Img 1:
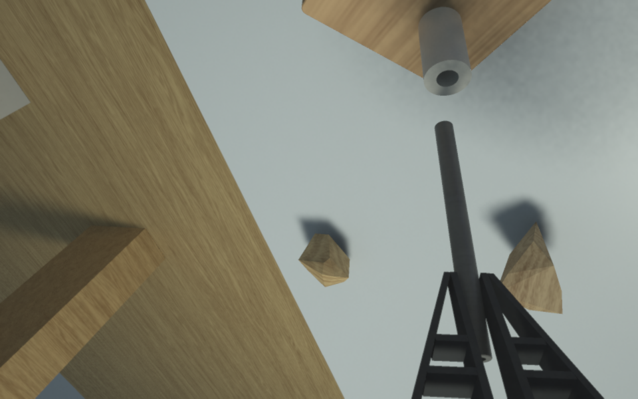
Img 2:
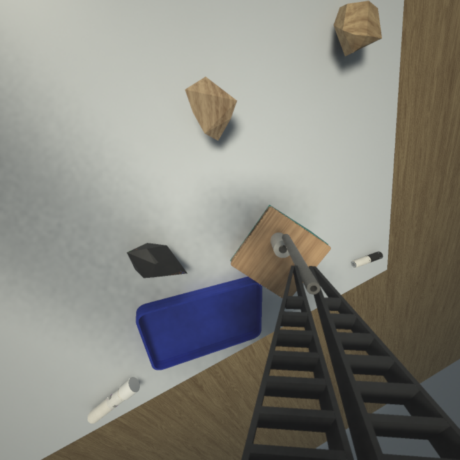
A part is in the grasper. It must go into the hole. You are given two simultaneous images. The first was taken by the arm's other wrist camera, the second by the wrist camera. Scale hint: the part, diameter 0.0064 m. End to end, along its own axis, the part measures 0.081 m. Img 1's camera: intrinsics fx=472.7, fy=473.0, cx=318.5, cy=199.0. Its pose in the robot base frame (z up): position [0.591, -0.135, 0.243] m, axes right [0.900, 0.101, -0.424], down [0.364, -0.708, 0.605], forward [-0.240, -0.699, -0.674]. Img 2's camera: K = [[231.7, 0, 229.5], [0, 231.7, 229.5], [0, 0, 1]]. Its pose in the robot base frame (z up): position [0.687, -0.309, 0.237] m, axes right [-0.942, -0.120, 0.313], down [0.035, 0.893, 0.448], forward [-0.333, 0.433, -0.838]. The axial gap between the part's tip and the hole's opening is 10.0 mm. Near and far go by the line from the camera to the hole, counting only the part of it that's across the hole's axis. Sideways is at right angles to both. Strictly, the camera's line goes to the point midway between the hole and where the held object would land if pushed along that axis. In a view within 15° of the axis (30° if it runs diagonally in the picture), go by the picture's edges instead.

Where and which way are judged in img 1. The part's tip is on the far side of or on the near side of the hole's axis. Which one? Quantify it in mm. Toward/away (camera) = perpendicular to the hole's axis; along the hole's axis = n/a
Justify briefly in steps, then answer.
Img 1: tip at (443, 127), hole at (447, 78)
Img 2: tip at (285, 237), hole at (283, 249)
Let g be the gap along the axis, d the offset away from img 1's camera, and s the offset to the right in img 1
s ≈ -3.5 mm
In img 1 it looks 16.1 mm out along the axis: 0.68 g + 0.73 d + 0.01 s = 16.1
In img 2 it looks -7.5 mm out along the axis: 0.34 g - 0.92 d - 0.21 s = -7.5
Solving: g = 10.1 mm, d = 12.7 mm
Answer: far side, 12.7 mm
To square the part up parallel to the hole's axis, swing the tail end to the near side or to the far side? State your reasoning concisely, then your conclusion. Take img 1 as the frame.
If it were straight, the part would be seen about 49° from end-on
It's seen about 46° from end-on
Its tail end leans 49 - 46 = 3° to the near side, so its tip points to the far side
Answer: far side
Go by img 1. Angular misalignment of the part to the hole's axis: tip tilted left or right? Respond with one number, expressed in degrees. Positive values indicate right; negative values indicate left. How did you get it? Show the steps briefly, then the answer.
Tip at (443, 127)
50 mm back along its center line: (462, 252)
If it were straight, that would be at (460, 255)
The difference has a component of 2.7 px right
At about 3.59 px/mm, that's 2.7 / 3.59 = 0.8 mm
Its tail end leans asin(0.8 / 50) = 1° that way, so its tip points left
Answer: -1
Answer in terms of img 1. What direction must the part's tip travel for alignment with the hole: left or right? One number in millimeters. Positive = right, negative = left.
+3.5
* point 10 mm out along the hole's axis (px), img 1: (450, 99)
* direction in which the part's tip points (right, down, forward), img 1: [0.04, -0.81, 0.59]
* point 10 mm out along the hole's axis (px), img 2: (285, 253)
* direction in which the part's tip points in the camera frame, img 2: [0.07, -0.27, 0.96]
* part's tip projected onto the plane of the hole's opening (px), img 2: (283, 234)
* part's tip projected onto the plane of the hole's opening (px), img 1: (441, 106)
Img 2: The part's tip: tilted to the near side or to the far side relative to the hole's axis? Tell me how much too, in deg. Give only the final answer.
near side, 2°
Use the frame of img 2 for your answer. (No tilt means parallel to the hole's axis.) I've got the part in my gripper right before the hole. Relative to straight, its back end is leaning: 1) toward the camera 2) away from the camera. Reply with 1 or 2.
2
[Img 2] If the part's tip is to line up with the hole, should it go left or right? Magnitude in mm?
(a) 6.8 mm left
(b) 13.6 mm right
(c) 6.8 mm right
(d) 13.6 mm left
a
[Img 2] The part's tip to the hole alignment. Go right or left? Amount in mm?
left, 6.8 mm
